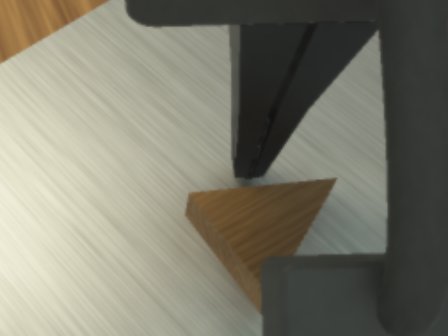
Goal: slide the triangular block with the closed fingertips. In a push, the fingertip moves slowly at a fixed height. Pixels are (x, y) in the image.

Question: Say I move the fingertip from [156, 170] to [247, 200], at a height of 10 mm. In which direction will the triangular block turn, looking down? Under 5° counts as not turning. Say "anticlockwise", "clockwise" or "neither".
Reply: neither
